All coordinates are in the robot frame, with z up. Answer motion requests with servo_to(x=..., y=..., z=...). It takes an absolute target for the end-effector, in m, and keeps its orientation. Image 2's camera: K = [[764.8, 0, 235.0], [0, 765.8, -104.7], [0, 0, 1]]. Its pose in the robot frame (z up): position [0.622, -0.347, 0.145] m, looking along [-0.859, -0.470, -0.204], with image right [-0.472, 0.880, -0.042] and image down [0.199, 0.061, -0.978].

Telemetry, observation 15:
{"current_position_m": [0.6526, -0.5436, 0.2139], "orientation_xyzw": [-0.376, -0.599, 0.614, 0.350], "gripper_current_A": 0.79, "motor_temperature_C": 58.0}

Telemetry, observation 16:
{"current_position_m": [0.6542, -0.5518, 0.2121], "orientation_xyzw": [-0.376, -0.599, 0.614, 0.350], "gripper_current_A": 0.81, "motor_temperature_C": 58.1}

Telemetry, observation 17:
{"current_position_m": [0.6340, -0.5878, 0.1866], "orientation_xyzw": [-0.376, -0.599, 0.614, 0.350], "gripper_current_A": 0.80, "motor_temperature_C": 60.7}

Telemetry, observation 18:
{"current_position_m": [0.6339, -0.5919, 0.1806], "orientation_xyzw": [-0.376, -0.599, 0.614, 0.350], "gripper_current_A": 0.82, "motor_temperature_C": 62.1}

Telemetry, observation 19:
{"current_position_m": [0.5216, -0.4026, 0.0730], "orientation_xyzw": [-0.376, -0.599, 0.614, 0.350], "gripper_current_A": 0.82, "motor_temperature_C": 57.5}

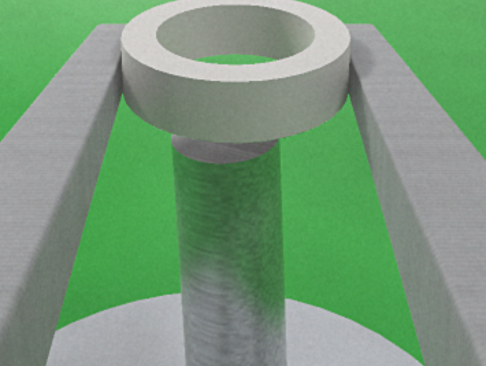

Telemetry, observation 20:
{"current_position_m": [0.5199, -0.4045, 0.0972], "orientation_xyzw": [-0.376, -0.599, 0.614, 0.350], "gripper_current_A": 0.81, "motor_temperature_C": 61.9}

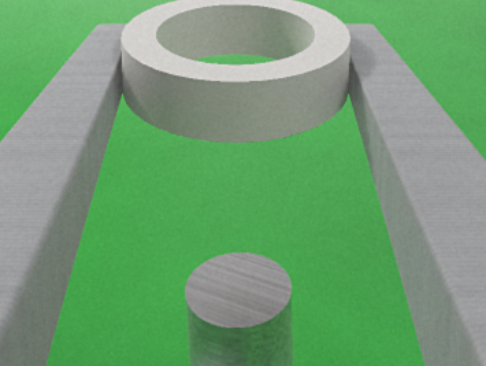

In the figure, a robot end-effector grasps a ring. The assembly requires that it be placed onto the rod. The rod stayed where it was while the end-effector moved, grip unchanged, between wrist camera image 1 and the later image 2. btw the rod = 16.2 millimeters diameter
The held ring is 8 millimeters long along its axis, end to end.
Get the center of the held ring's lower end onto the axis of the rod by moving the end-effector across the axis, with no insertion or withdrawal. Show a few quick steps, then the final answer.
Now at [0.5199, -0.4045, 0.0972]
Move by [0.0028, 0.0004, 0.0000]
x: 0.5199 + 0.0028 = 0.5227
y: -0.4045 + 0.0004 = -0.4041
z: 0.0972 + 0.0000 = 0.0972
So: servo_to(x=0.5227, y=-0.4041, z=0.0972)
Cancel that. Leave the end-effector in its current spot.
servo_to(x=0.5199, y=-0.4045, z=0.0972)
